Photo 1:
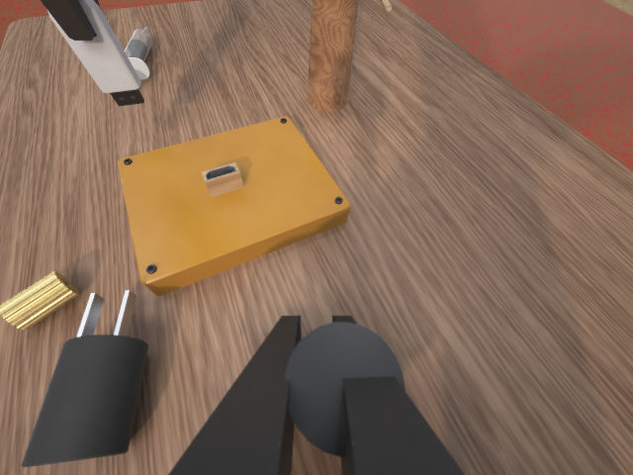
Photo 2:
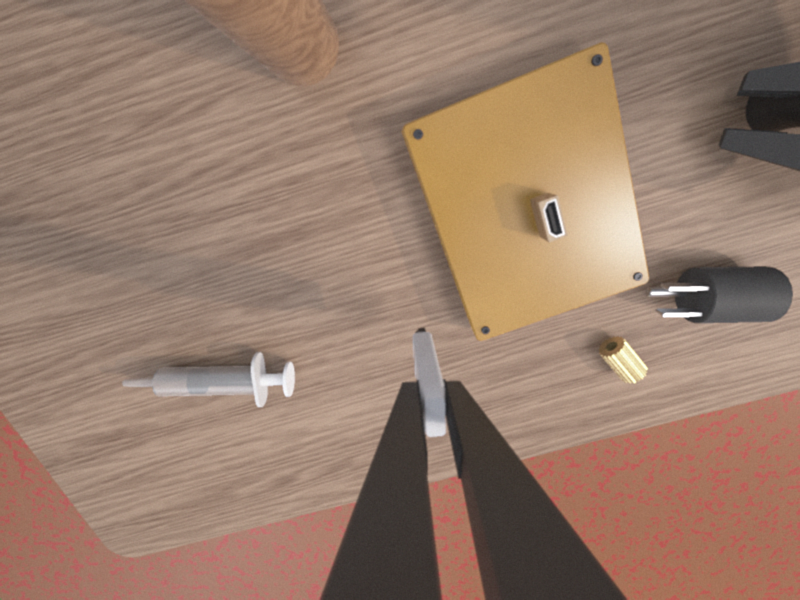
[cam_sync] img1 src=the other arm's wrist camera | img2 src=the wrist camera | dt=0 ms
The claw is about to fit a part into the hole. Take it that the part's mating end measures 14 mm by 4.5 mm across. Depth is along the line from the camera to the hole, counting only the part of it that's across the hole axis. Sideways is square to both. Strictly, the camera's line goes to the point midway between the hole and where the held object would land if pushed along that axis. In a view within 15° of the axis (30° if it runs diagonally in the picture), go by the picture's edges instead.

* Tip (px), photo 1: (132, 102)
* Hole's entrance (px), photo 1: (220, 172)
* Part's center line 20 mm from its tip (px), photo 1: (109, 66)
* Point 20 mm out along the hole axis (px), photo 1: (210, 138)
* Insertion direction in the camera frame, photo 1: [-0.04, 0.55, 0.84]
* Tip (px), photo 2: (420, 341)
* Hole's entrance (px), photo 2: (553, 219)
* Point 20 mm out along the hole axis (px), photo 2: (573, 228)
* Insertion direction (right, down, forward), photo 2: [-0.02, -0.35, 0.94]
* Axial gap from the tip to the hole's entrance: 4.4 mm
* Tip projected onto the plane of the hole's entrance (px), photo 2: (420, 337)
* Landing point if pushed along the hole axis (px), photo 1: (135, 109)

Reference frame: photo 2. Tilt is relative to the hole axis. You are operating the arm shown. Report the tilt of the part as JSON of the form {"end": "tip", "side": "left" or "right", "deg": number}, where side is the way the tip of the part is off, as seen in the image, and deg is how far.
{"end": "tip", "side": "left", "deg": 2}

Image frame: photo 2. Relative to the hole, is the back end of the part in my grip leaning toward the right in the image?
Yes

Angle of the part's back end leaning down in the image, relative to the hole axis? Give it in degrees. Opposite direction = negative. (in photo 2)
4

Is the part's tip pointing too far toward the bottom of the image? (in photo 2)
No

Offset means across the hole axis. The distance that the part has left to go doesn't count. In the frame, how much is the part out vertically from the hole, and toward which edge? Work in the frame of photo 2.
52.7 mm, toward the bottom edge

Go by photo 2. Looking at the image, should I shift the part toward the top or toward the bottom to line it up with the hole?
Shift it toward the top of the image.

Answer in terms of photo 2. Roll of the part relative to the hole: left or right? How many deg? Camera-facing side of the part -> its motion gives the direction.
Right, 17°

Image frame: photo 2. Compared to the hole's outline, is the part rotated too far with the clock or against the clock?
with
